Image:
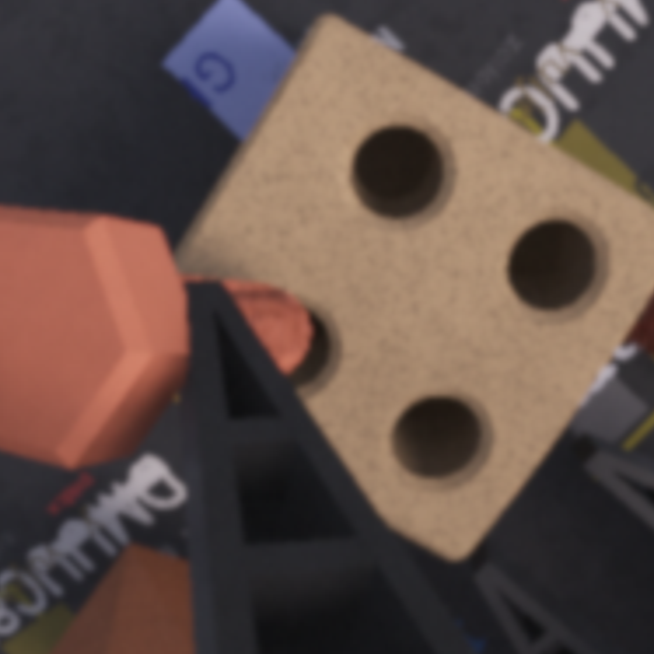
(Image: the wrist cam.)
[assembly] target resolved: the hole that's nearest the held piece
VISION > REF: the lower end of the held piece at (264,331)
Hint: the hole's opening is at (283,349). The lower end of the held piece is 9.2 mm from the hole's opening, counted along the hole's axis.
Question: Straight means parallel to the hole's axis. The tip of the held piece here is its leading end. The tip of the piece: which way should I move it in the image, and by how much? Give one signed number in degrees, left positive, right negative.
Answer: 15°
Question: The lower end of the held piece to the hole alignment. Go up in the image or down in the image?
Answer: down
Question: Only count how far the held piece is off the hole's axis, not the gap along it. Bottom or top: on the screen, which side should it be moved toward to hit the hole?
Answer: bottom
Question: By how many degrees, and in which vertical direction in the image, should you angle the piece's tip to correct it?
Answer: 12° up
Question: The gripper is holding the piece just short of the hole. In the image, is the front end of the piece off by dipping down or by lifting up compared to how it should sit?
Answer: down
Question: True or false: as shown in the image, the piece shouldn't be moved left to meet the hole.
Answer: True
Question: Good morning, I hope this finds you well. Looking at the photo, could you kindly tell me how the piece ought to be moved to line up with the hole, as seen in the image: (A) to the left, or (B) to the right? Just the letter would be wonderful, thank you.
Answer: B
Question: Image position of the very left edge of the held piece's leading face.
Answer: (223,330)
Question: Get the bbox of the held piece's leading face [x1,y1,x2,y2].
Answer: [223, 287, 307, 376]
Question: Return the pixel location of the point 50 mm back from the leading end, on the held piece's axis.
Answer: (101,334)
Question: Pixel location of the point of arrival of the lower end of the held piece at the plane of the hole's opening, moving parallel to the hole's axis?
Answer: (270,319)
